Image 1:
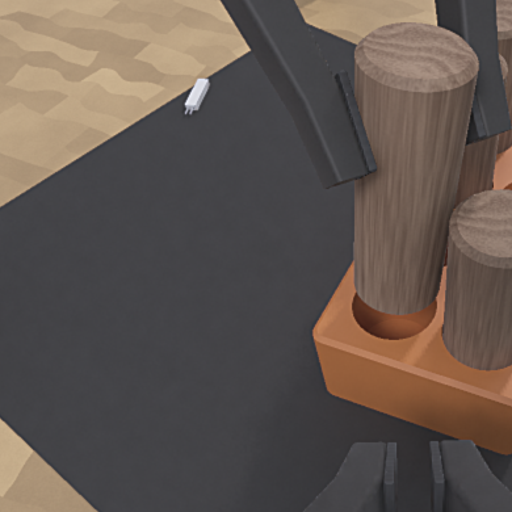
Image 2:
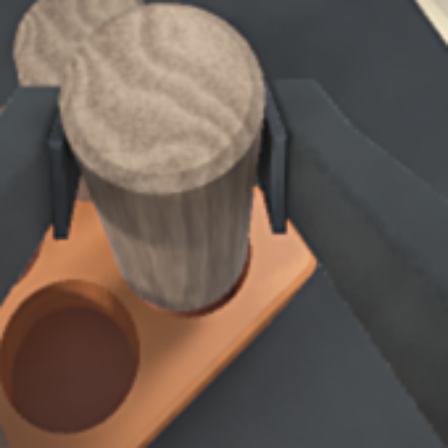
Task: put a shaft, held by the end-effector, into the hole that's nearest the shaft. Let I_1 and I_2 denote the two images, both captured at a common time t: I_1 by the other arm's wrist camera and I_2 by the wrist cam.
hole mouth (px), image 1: (394, 304)
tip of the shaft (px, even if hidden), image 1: (396, 285)

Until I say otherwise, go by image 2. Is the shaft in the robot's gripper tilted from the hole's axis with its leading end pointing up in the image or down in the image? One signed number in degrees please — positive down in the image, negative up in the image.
0
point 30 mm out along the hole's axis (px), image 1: (391, 247)

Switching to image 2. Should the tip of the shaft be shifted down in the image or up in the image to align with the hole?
up
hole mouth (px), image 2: (186, 247)

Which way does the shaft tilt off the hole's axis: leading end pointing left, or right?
right

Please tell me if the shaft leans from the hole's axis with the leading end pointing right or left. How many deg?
6 deg right
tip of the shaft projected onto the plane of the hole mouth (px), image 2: (178, 252)
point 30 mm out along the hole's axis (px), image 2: (196, 209)
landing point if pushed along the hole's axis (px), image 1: (397, 300)
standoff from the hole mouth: 9.0 mm
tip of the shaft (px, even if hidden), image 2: (181, 241)

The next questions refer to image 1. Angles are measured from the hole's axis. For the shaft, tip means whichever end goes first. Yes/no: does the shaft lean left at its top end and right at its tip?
no
